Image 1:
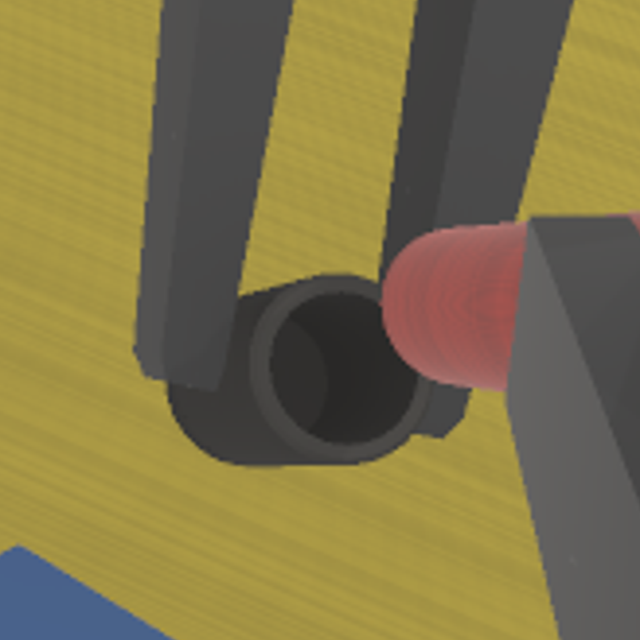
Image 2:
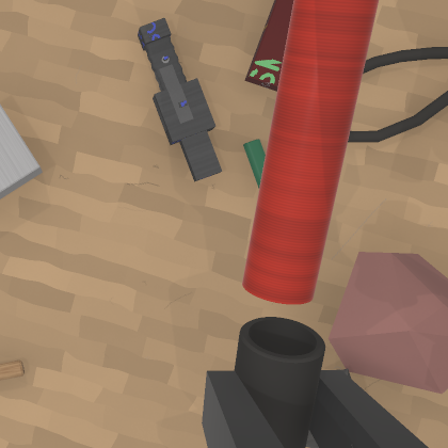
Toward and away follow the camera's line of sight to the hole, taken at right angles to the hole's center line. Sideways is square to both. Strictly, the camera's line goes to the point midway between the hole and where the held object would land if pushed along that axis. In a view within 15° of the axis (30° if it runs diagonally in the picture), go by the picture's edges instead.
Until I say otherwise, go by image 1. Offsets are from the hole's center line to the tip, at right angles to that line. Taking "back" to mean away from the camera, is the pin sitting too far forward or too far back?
too far back

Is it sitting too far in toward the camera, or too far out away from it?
Too far out away from it

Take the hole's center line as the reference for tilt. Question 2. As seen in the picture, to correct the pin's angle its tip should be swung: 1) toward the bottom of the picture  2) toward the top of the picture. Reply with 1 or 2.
1

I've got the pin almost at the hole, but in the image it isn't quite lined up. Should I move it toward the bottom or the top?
bottom

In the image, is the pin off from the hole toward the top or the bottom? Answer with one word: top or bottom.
top

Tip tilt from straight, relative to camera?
5.5° away from the camera.

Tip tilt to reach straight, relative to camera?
5.5° toward the camera.
